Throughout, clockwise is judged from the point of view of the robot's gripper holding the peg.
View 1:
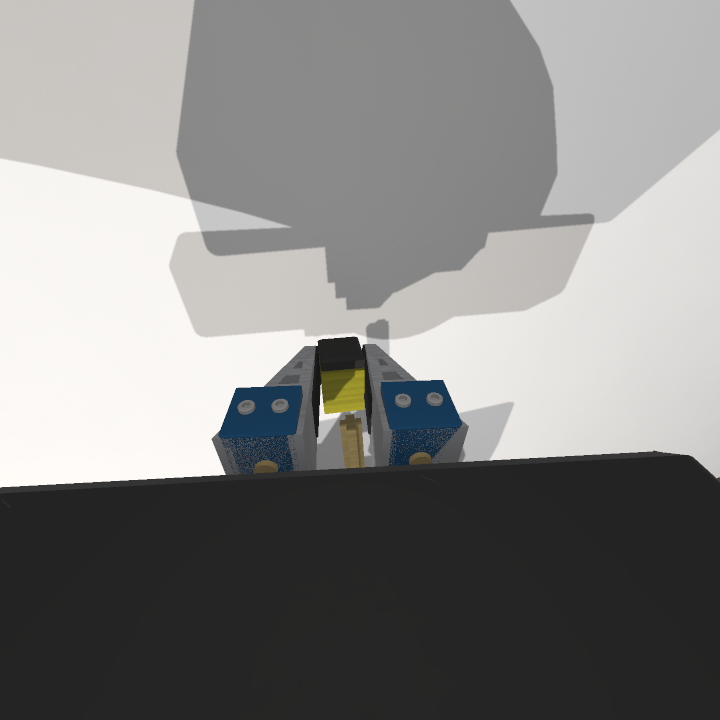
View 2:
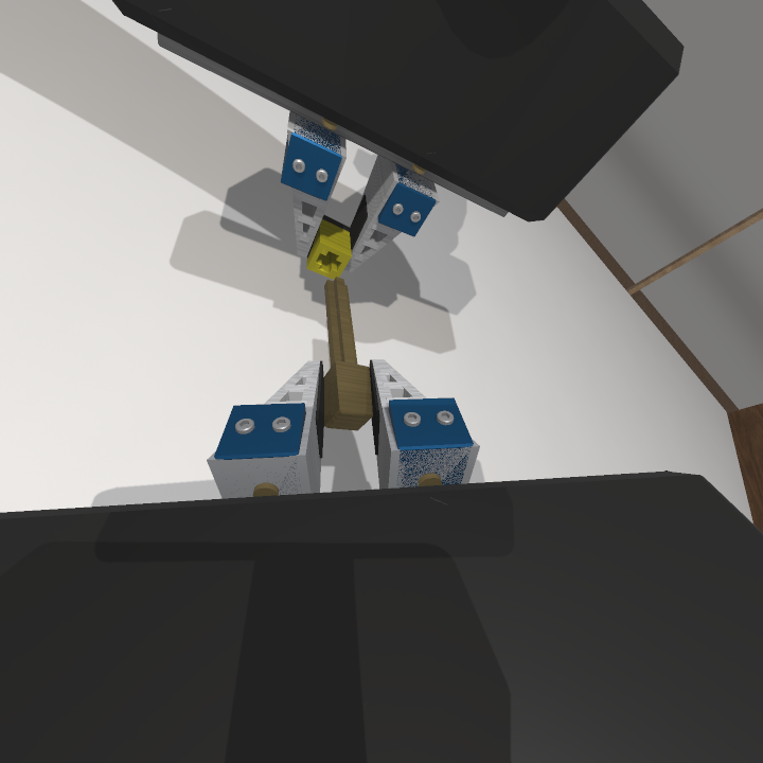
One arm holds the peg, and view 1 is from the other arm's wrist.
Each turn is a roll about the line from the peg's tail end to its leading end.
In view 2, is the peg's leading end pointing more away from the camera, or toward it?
Away

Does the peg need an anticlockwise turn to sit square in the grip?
Yes
